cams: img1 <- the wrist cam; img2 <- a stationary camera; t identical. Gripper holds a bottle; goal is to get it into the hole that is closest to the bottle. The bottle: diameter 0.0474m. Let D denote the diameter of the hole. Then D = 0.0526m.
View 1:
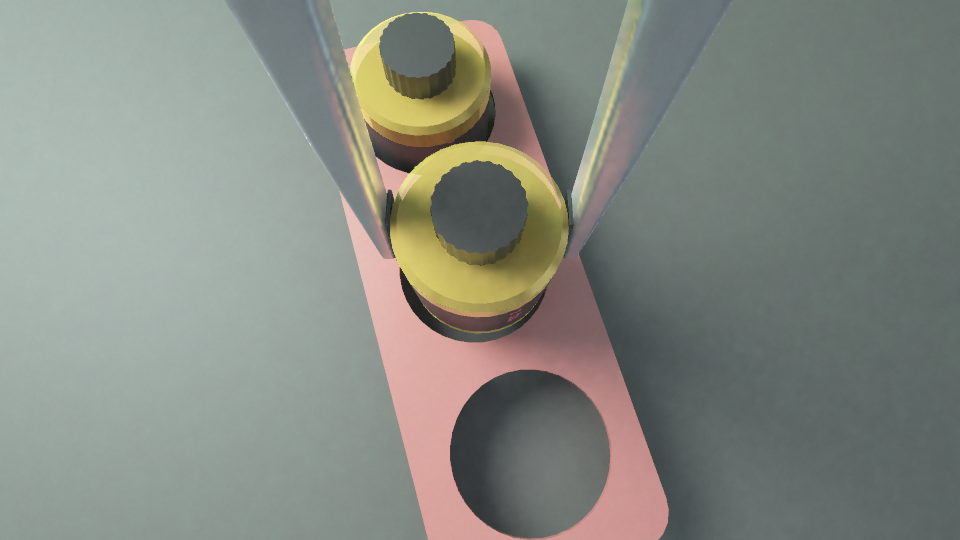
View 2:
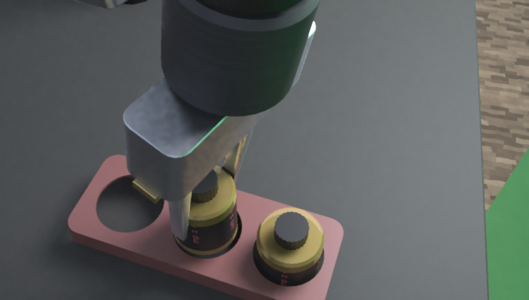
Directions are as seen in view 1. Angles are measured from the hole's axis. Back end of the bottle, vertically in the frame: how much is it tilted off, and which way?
2°, down

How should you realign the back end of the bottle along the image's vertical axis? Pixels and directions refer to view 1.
Tilt it up

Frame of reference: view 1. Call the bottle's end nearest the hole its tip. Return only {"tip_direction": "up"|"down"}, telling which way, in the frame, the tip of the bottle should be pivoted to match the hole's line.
{"tip_direction": "down"}

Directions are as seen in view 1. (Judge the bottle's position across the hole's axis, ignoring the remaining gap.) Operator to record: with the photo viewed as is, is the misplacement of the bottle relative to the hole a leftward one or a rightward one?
Rightward

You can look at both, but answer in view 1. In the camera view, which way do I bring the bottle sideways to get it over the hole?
To the left

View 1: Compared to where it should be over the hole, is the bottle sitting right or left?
right
